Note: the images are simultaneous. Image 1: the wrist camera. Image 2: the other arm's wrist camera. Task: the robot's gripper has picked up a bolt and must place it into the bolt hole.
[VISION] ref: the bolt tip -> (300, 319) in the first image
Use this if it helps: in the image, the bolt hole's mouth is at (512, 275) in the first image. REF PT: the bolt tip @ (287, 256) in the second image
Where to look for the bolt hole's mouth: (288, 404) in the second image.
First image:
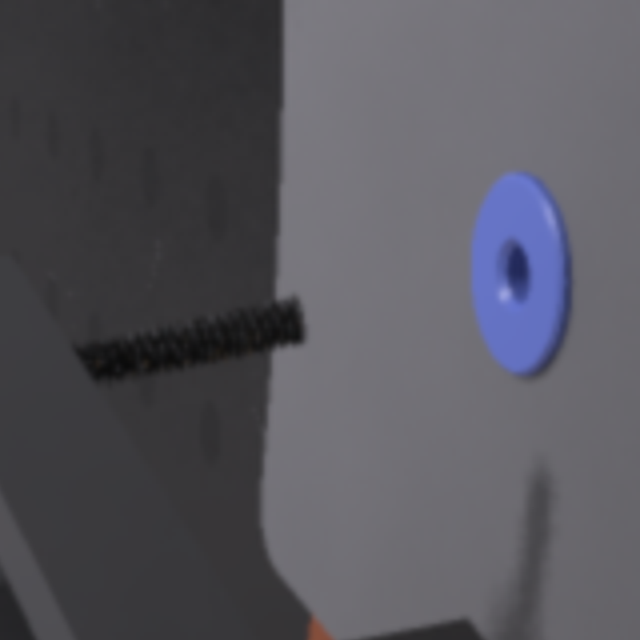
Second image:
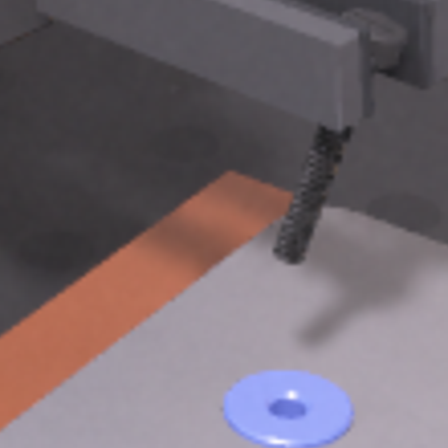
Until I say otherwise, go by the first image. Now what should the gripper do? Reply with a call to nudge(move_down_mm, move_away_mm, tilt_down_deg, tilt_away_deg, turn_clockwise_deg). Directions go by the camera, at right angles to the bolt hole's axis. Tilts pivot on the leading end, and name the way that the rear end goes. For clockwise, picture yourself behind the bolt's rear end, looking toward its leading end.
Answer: nudge(-1.5, 2.4, -7, -12, 0)
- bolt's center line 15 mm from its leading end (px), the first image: (107, 361)
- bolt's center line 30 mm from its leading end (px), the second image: (373, 25)
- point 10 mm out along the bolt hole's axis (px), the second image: (296, 336)
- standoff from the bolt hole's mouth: 1.99 cm
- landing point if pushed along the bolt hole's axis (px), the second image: (272, 394)
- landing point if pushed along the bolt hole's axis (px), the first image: (528, 292)
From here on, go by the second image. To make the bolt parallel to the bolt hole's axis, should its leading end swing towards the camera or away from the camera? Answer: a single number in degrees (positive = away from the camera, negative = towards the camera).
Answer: 5
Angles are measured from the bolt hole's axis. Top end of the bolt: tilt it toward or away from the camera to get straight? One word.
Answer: toward
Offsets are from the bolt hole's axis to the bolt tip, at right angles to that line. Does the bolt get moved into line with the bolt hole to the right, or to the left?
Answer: right
